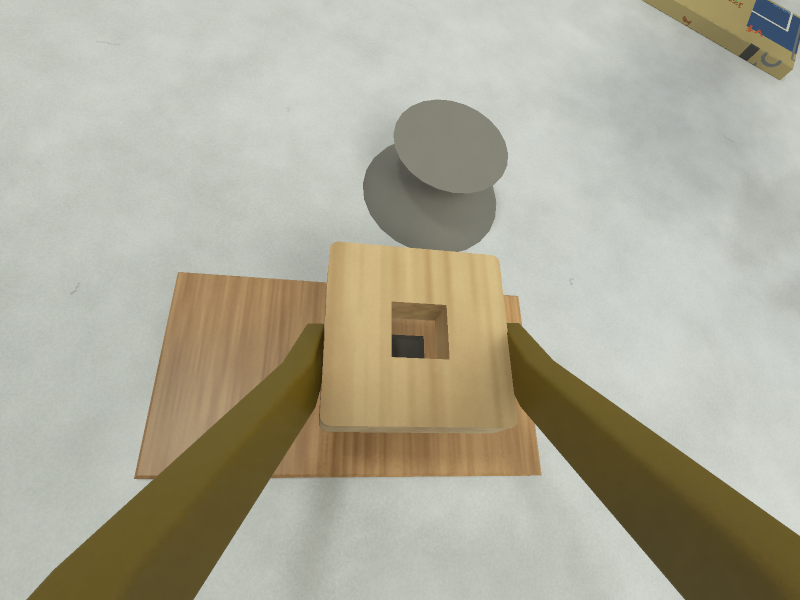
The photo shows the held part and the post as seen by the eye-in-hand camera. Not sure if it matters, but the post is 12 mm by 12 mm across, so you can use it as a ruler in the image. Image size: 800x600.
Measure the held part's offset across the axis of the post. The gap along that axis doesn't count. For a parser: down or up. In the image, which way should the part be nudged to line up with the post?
down
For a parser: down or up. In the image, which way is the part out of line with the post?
up
